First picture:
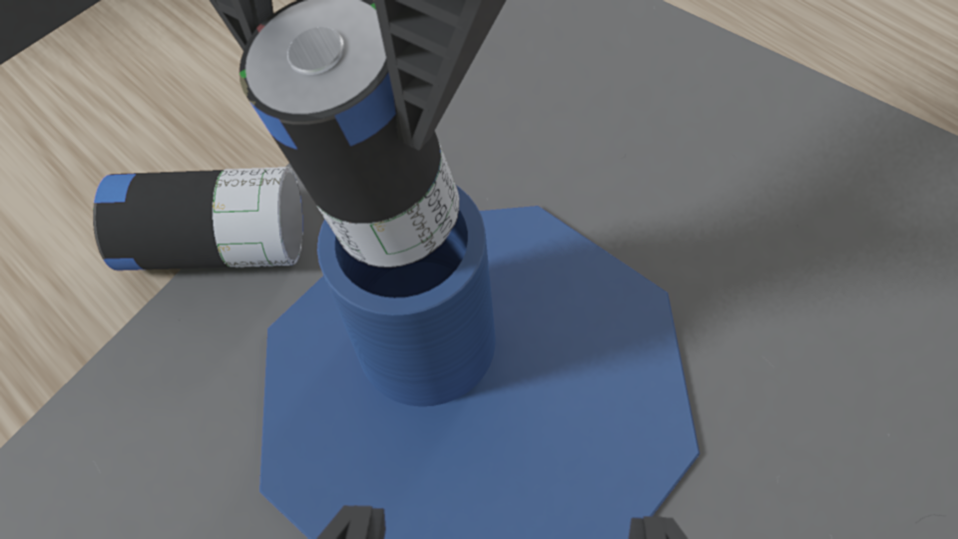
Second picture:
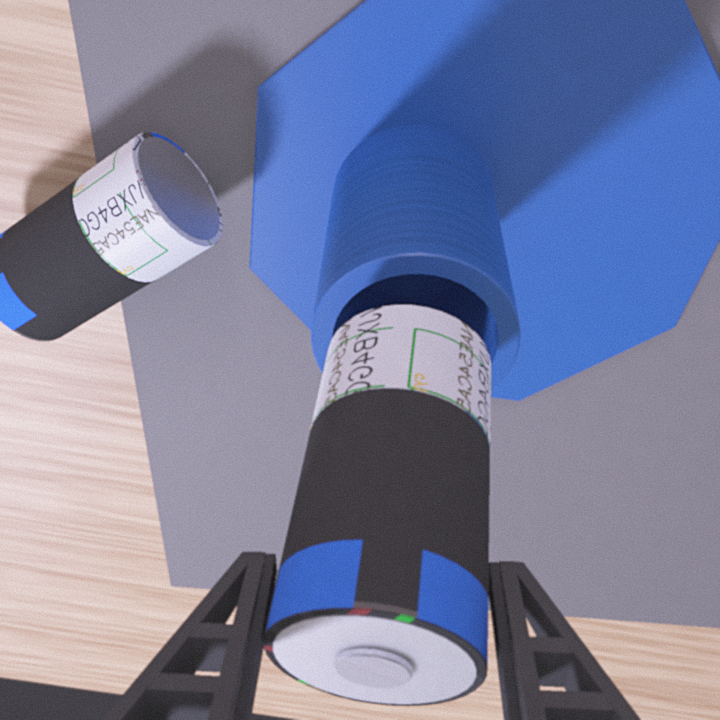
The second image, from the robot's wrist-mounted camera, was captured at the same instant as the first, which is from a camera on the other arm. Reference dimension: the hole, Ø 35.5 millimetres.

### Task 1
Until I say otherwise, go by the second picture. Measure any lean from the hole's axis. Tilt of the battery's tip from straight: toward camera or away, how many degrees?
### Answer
Toward, 6°
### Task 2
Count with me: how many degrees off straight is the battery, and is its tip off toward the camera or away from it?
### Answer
6 degrees, toward the camera.
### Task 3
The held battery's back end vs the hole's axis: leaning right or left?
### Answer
Left
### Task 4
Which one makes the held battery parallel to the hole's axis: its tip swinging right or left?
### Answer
Left
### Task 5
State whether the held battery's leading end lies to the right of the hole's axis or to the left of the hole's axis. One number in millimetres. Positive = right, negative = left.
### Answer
-1.4
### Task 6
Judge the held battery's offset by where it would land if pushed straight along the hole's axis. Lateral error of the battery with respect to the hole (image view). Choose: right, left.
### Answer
Left
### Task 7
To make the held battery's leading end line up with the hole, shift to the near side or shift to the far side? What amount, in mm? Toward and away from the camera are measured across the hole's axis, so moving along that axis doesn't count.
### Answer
2.2 mm to the far side
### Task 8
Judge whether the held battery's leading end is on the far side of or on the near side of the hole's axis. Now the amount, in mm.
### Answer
2.2 mm to the near side
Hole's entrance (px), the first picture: (401, 239)
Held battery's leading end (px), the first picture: (396, 210)
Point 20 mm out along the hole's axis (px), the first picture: (390, 196)
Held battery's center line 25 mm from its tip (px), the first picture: (368, 155)
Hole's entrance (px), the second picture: (414, 343)
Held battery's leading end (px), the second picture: (408, 365)
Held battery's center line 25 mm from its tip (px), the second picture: (396, 464)
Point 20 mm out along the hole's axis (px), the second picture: (415, 407)
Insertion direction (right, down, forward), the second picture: [0.05, -0.64, 0.77]
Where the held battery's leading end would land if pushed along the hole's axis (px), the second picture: (408, 335)
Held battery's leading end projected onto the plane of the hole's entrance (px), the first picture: (401, 230)
